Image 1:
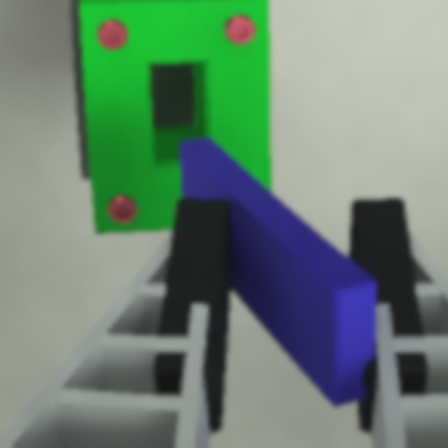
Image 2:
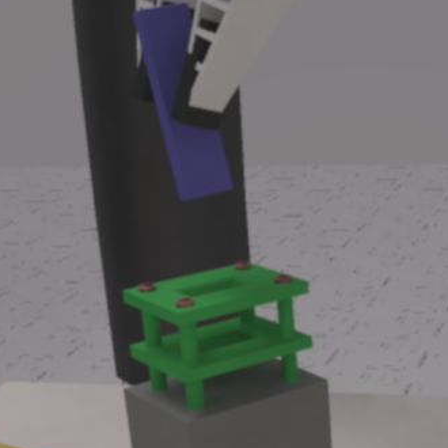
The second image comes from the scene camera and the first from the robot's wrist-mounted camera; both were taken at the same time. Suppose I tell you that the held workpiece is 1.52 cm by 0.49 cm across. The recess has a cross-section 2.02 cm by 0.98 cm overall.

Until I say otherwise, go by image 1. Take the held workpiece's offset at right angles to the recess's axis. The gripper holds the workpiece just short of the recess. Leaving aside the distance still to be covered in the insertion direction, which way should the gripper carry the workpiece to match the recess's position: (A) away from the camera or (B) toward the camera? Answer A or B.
B

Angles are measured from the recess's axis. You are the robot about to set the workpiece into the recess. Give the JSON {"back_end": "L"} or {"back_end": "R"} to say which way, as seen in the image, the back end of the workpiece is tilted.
{"back_end": "R"}

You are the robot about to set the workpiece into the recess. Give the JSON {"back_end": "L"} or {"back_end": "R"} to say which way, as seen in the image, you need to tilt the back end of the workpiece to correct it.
{"back_end": "L"}
